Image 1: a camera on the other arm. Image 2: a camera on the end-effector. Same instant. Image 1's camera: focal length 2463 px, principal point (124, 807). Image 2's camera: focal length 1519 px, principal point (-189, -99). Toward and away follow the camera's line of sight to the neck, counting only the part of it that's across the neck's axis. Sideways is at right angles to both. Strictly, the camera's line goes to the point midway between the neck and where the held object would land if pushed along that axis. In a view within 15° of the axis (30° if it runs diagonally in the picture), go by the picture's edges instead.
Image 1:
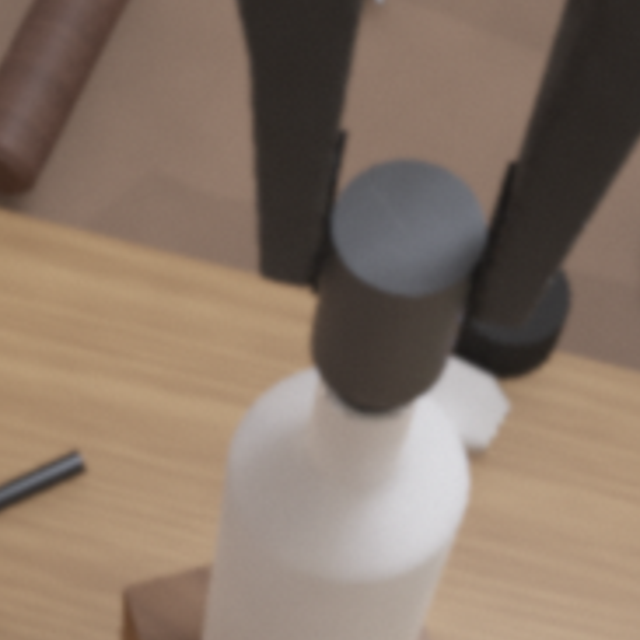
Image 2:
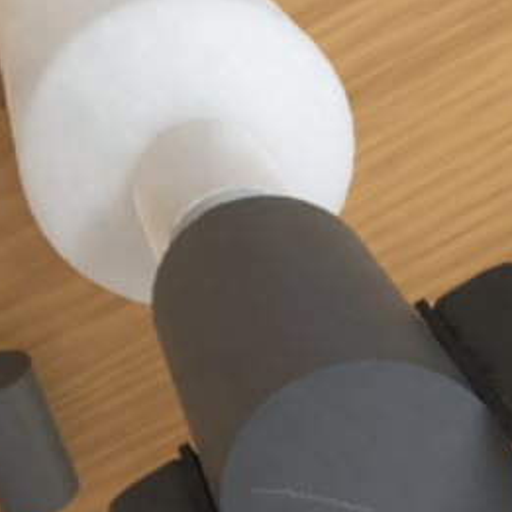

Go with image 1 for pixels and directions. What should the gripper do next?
It's lined up and straight, so push it straight on.
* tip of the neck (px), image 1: (371, 376)
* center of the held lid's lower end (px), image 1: (379, 346)
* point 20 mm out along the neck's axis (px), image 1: (391, 298)
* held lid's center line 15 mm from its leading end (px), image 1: (394, 285)
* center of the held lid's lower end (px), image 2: (265, 301)
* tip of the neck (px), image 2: (244, 262)
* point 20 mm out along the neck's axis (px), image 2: (302, 373)
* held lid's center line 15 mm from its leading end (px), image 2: (313, 392)
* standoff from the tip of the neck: 7.9 mm
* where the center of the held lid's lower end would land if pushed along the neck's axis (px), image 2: (244, 262)
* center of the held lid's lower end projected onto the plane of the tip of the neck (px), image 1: (371, 376)
